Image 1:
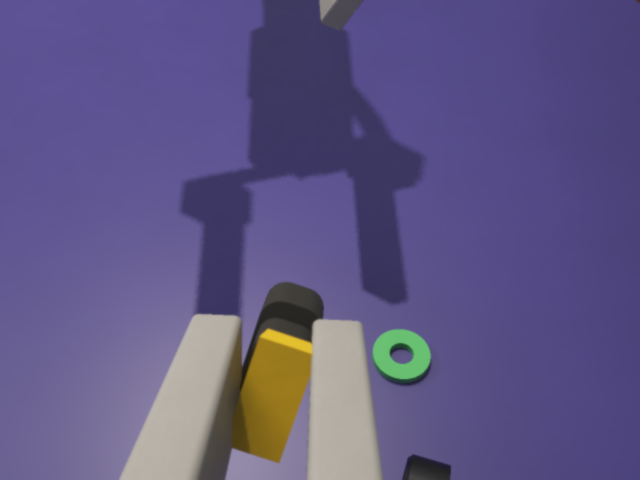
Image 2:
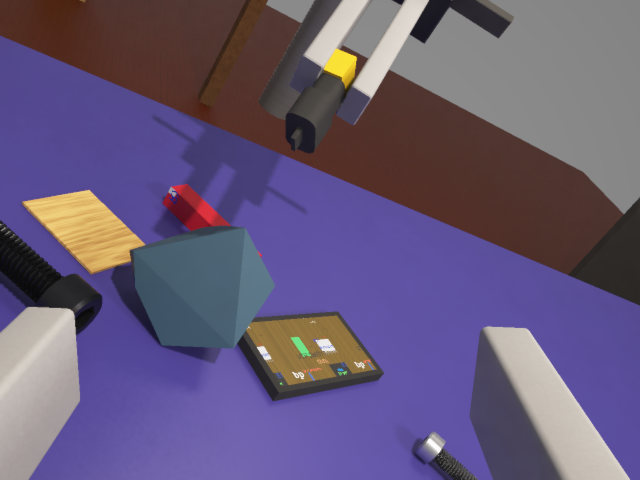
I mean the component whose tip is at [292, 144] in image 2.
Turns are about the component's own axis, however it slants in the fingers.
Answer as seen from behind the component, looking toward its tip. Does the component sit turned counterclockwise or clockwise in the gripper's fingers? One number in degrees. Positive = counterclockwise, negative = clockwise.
-16

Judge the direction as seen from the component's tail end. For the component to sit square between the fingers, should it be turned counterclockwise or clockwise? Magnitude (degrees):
Counterclockwise, 16°

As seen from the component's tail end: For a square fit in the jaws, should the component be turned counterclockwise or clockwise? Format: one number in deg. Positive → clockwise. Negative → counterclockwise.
-16

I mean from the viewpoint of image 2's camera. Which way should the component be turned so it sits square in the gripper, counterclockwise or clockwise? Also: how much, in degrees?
Clockwise, 16°
